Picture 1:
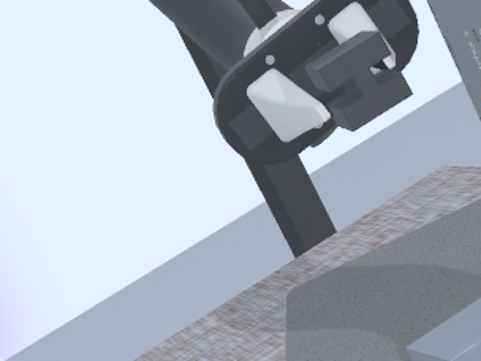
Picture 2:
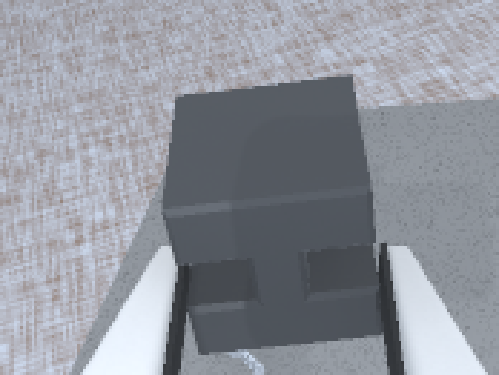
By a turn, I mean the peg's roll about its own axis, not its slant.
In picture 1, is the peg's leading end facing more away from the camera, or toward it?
Toward

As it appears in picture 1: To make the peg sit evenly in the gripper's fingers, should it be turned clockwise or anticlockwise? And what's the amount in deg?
7° anticlockwise

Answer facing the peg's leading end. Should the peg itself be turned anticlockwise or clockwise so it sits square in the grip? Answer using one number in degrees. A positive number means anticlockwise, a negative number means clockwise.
7

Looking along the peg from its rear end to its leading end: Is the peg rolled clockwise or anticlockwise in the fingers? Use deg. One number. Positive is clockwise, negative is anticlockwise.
-7
